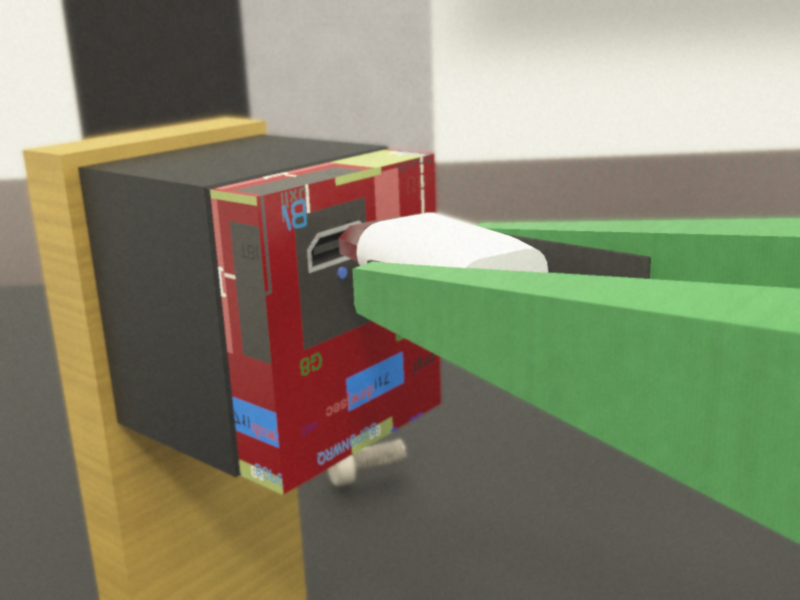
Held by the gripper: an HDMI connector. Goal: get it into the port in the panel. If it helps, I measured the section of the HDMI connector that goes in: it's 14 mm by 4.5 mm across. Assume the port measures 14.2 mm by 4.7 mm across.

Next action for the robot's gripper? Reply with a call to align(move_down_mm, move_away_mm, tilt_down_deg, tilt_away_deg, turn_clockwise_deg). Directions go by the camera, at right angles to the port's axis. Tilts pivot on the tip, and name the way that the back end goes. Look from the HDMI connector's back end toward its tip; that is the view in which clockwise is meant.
align(3.0, 0.9, -6, 18, 0)
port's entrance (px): (339, 244)
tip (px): (374, 233)
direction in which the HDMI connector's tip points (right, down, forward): [-0.52, -0.25, 0.82]
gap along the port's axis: 8 mm
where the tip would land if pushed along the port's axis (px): (339, 227)
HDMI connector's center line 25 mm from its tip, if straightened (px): (498, 255)
